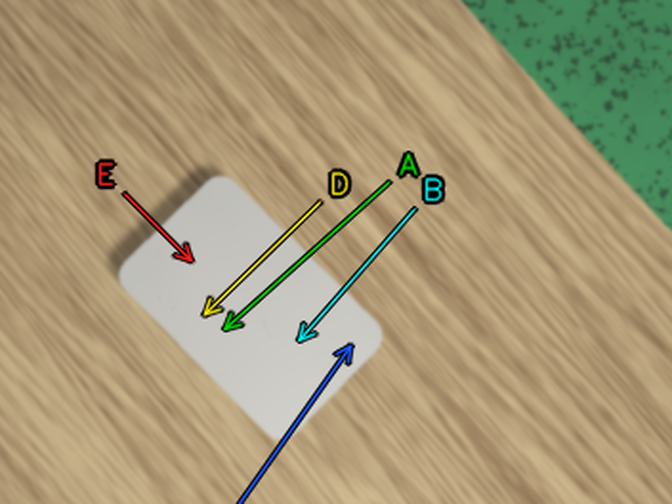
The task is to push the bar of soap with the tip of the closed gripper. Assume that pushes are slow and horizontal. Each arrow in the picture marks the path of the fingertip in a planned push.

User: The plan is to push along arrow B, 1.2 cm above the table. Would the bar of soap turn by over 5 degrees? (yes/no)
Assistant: yes
